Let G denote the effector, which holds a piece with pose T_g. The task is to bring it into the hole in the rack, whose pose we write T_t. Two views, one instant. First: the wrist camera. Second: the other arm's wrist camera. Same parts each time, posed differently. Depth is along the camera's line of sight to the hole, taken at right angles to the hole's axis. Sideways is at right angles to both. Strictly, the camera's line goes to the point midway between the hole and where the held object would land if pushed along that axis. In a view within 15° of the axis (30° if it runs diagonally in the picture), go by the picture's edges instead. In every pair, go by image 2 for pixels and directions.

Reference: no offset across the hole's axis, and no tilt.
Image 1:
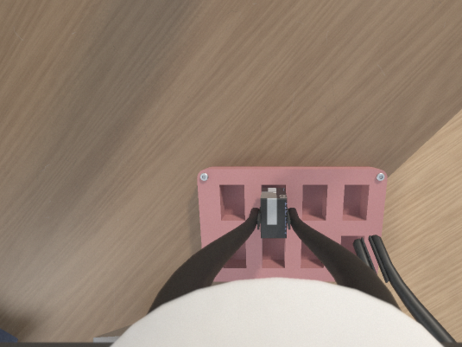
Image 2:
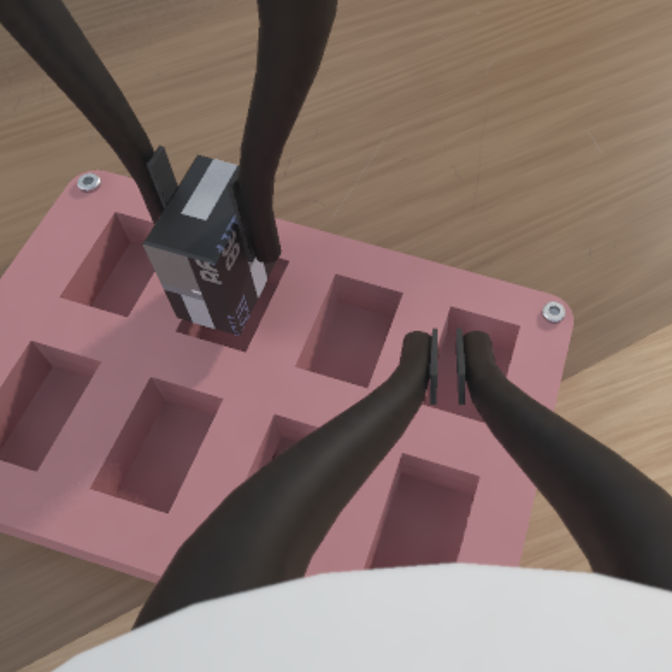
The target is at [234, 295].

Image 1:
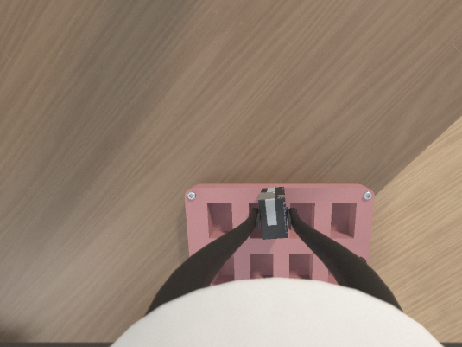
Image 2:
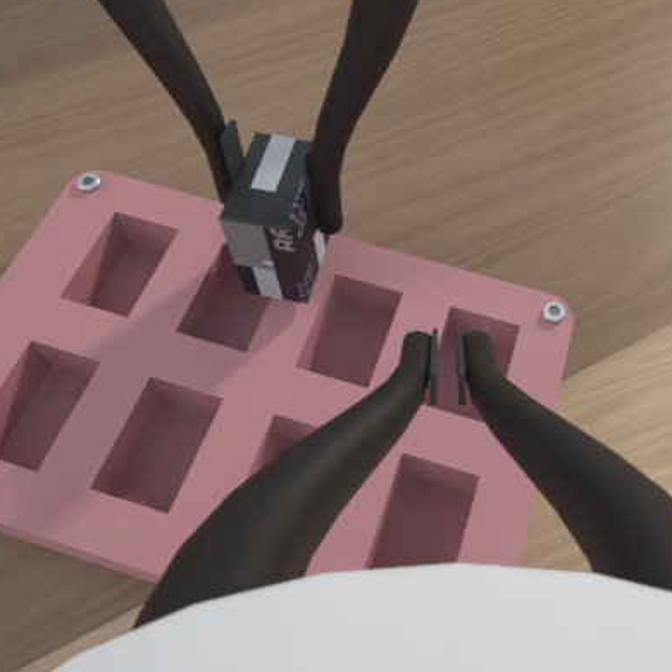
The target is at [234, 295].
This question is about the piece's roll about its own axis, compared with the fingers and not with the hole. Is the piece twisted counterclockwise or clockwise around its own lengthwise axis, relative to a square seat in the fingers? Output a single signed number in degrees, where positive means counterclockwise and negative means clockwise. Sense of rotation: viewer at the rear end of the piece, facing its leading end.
5

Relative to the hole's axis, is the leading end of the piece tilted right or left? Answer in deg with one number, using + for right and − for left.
2

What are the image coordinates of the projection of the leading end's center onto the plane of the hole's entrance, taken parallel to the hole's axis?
[292, 262]

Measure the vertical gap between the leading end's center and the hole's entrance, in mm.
2.3 mm

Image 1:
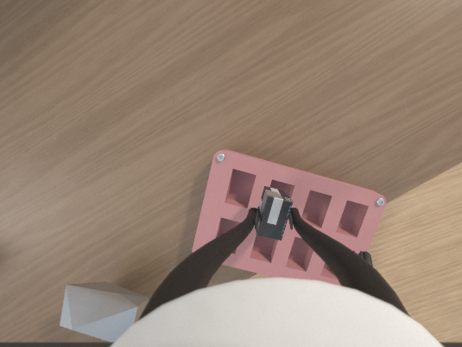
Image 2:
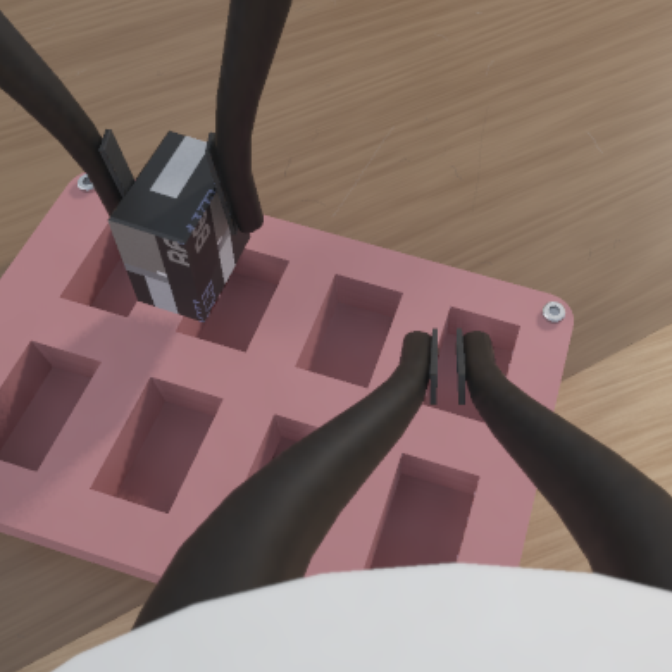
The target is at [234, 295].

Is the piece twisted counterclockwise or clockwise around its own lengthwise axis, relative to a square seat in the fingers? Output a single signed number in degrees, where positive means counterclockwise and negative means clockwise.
-16

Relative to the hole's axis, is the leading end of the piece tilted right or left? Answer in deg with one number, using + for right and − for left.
-4

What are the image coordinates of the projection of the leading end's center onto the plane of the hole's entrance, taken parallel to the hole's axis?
[207, 297]

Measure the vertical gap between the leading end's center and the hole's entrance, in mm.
12.7 mm

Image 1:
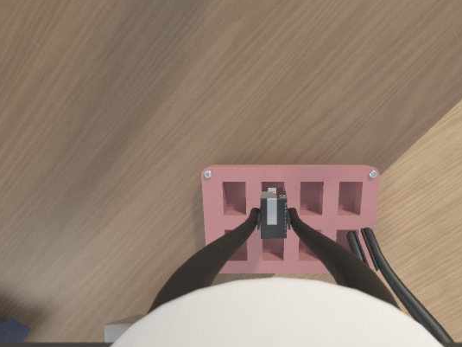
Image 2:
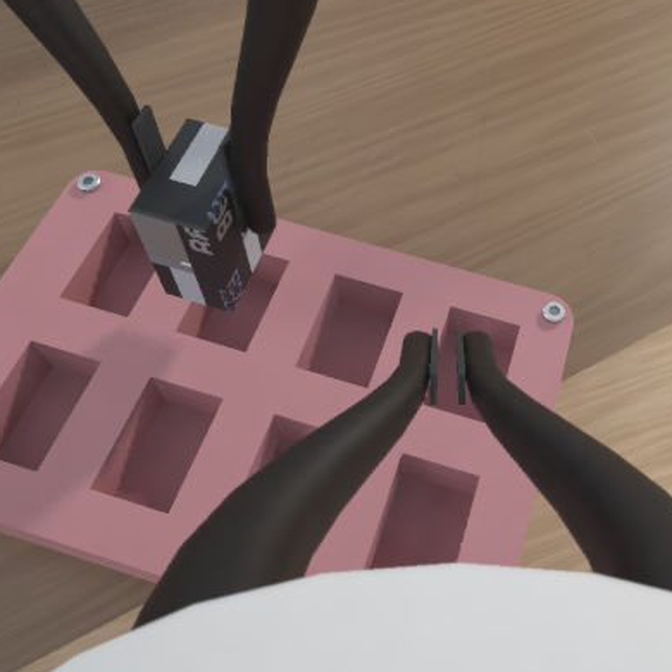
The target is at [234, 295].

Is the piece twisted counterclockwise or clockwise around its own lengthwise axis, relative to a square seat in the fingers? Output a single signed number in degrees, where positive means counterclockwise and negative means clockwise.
0

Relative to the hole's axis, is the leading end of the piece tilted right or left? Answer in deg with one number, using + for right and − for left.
0

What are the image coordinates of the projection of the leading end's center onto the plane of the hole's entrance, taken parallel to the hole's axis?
[235, 296]

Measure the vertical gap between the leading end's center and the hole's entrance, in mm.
16.5 mm

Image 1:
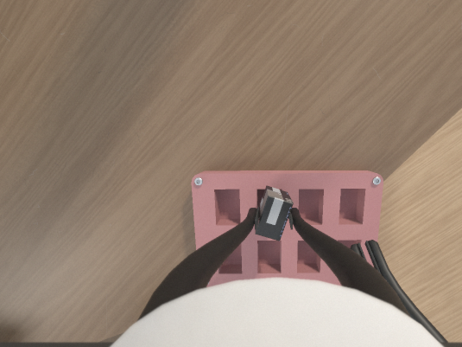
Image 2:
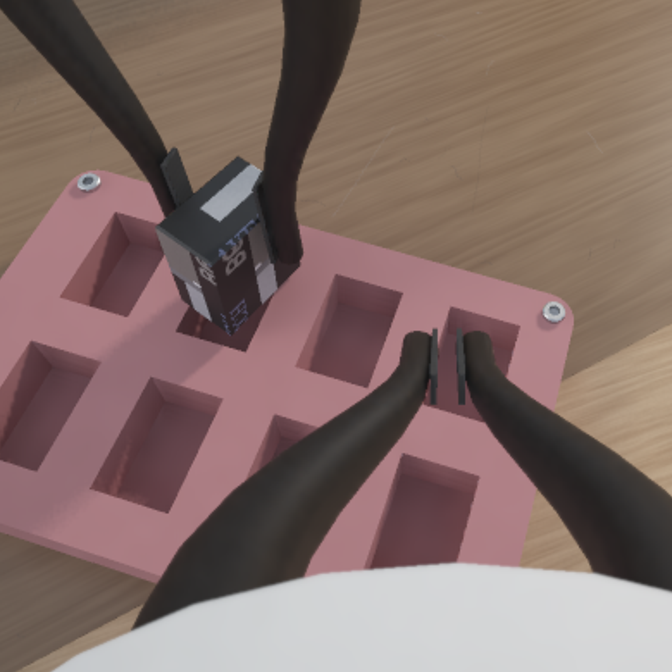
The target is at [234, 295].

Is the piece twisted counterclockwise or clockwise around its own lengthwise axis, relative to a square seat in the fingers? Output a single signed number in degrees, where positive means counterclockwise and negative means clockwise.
-19

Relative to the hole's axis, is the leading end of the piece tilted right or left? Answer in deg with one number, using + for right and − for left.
-2

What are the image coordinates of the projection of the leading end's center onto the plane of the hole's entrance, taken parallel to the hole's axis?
[244, 288]

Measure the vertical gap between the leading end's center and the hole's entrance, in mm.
2.1 mm
